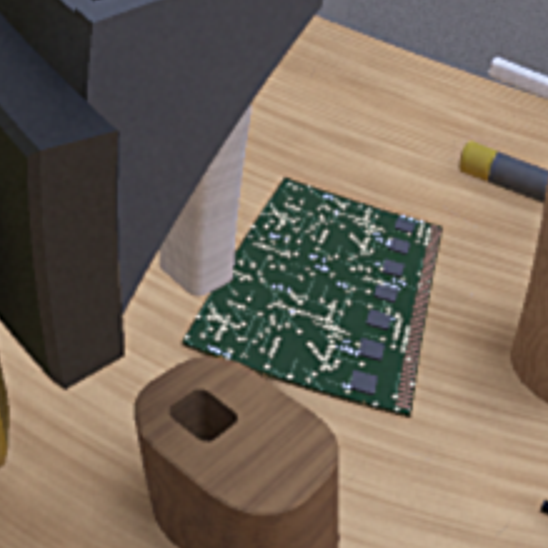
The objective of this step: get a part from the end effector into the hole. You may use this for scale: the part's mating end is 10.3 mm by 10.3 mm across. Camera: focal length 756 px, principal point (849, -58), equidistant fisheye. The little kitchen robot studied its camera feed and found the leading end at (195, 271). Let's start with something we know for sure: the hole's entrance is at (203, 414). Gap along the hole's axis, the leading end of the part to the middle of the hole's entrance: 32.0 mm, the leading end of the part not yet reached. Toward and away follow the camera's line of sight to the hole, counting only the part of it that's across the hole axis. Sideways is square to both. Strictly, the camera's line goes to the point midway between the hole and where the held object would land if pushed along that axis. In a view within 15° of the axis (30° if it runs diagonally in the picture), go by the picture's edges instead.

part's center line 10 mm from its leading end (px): (198, 221)
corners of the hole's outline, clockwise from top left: (163, 410), (200, 385), (243, 417), (206, 446)
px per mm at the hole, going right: 5.2
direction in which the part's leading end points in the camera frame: [-0.38, 0.93, 0.00]
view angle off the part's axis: 52°
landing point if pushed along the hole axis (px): (202, 412)
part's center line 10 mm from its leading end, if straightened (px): (196, 219)
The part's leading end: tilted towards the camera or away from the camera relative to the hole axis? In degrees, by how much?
away, 2°
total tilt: 2°
